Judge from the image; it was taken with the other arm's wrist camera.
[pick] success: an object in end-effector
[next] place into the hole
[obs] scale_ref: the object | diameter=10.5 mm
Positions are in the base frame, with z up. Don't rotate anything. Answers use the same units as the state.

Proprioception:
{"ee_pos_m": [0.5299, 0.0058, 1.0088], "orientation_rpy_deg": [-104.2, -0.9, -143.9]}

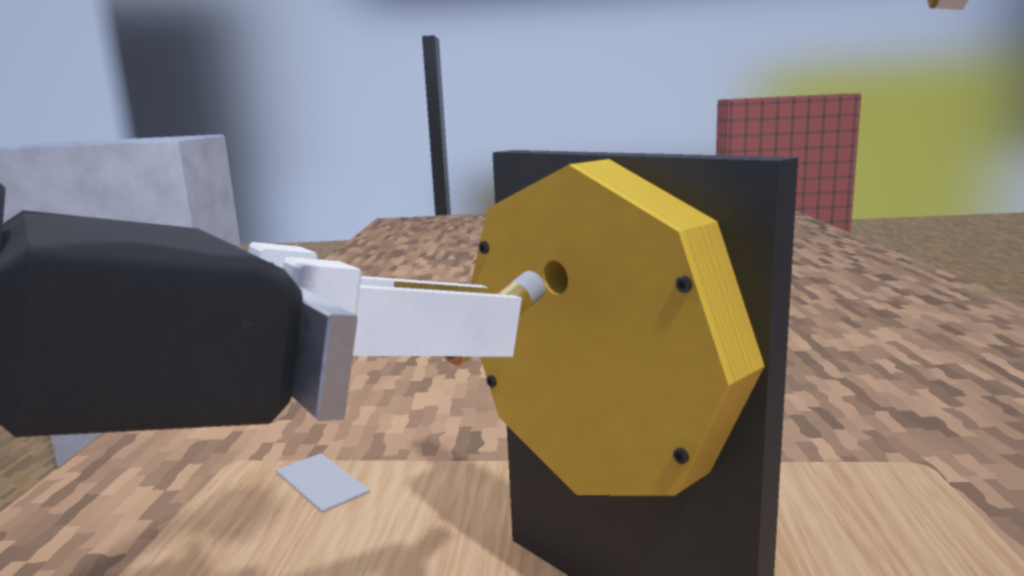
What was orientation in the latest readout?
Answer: [-104.2, -0.9, -143.9]
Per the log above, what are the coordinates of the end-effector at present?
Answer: [0.5299, 0.0058, 1.0088]
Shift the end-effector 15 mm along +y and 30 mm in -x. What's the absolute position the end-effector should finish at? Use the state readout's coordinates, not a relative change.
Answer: [0.4999, 0.0208, 1.0088]
